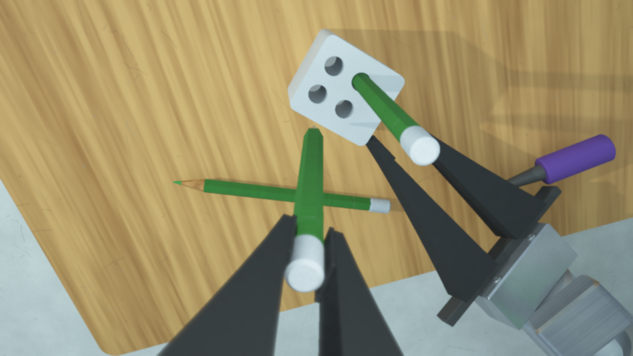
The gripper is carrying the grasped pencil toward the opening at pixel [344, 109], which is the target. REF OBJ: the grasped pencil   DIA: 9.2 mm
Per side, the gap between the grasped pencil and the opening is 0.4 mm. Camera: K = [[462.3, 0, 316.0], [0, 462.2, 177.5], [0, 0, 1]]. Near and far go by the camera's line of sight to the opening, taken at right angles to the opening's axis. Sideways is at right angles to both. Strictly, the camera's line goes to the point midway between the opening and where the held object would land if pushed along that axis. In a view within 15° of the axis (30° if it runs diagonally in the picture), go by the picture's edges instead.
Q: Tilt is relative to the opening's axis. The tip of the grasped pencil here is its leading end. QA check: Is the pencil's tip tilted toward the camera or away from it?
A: The tip is tilted 4° away from the camera.

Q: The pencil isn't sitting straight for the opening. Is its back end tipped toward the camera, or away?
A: Toward

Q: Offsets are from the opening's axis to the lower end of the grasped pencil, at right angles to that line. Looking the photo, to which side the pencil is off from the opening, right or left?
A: Left

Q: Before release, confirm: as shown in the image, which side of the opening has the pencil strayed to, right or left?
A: Left

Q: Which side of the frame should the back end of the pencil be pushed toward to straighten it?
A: Right
